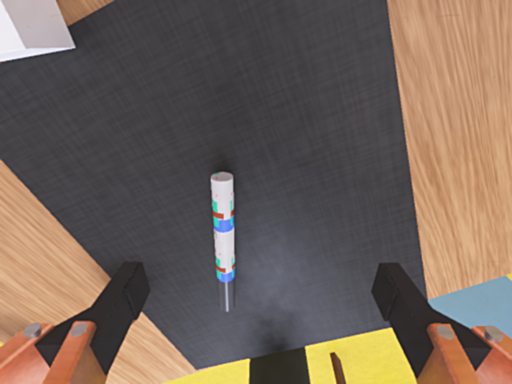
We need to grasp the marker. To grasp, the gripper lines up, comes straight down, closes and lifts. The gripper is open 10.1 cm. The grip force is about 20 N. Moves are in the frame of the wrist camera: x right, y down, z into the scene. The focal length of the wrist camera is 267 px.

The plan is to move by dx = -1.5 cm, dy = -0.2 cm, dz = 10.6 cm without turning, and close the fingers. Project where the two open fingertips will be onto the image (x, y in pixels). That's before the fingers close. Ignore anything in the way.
(180, 234) and (300, 234)

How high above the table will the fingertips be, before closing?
0.5 cm

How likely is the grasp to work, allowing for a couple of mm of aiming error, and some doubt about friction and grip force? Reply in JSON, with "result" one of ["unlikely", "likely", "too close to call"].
{"result": "likely"}

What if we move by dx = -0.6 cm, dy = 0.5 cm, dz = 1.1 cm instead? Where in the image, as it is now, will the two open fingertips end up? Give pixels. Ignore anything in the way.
(144, 279) and (351, 280)

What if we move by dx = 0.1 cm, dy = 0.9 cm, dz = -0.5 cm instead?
(144, 300) and (380, 301)

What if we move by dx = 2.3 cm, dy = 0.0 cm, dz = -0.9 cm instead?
(193, 283) and (440, 284)

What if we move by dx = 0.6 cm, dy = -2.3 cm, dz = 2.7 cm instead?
(178, 218) and (364, 218)

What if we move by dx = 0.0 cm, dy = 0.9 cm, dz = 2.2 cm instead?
(164, 279) and (355, 280)

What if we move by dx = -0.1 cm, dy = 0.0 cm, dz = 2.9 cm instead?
(166, 260) and (349, 260)
